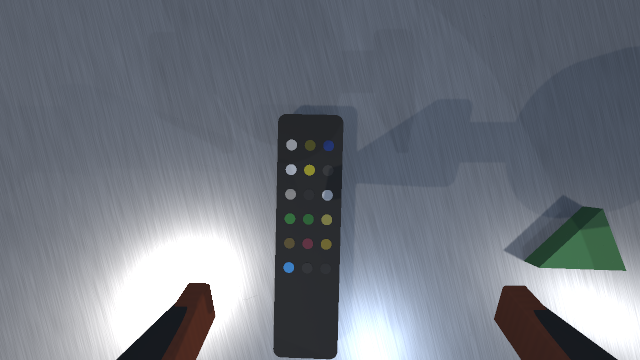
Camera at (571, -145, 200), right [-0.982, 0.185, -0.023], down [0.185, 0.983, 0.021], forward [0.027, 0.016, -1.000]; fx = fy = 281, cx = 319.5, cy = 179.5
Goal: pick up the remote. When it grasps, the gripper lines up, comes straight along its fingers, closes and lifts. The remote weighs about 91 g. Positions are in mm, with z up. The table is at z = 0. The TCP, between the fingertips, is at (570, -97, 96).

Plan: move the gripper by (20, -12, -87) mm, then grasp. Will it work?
Yes

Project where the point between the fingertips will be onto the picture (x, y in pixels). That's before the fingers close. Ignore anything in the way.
(309, 231)

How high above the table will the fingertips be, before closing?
9 mm

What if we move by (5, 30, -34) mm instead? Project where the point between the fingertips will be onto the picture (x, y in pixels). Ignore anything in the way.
(348, 330)

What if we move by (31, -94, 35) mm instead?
(170, 11)
